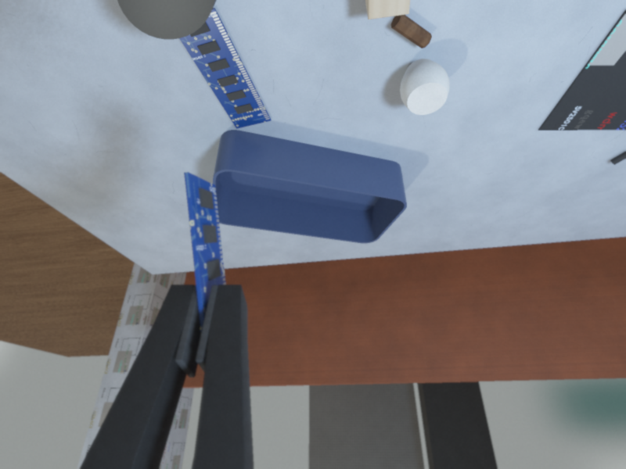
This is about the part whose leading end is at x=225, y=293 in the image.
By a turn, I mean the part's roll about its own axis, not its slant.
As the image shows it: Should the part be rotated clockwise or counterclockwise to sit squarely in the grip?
Clockwise

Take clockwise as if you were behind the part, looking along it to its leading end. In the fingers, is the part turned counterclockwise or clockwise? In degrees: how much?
6° counterclockwise
